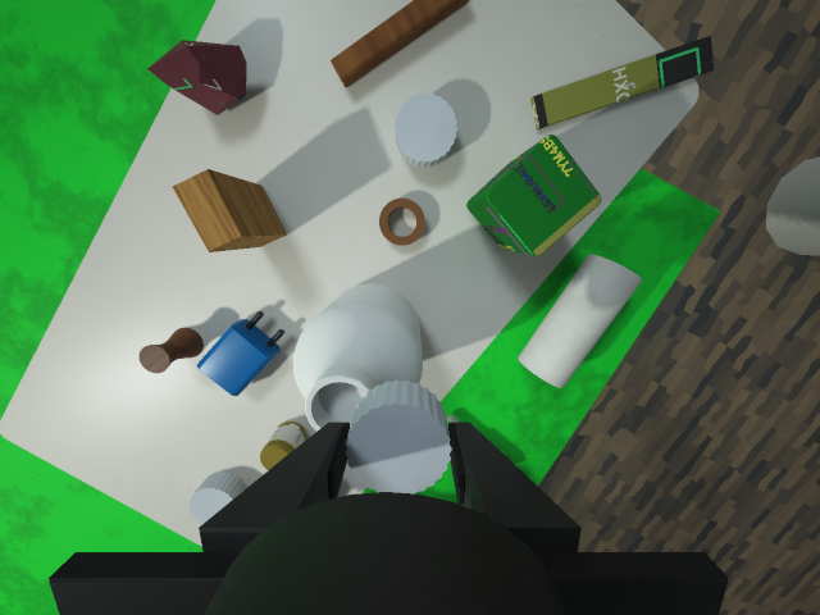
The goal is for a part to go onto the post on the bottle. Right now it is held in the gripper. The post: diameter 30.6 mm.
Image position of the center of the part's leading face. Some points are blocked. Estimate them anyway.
(399, 422)

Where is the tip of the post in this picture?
(341, 409)

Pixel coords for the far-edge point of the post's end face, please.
(335, 439)

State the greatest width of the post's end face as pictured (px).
71 px

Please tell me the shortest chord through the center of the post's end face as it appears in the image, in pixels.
63 px

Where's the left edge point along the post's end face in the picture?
(306, 402)

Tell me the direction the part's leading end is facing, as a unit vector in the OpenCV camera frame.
[0.00, -0.23, 0.97]

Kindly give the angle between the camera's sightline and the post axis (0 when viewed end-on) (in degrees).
33°

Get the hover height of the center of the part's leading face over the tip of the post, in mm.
3.8 mm

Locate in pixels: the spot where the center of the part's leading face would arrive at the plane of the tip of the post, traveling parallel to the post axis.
(400, 417)

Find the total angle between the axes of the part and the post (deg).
0°
